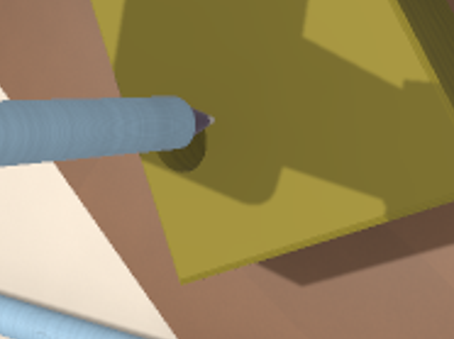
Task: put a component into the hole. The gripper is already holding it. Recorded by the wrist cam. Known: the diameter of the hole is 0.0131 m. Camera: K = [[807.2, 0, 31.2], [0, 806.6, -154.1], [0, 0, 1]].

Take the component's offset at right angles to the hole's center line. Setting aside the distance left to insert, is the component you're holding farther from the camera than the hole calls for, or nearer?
Nearer

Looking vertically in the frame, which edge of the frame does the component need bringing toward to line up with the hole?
The bottom edge

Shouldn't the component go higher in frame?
No

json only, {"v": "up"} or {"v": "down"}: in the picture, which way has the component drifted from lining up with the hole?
{"v": "up"}
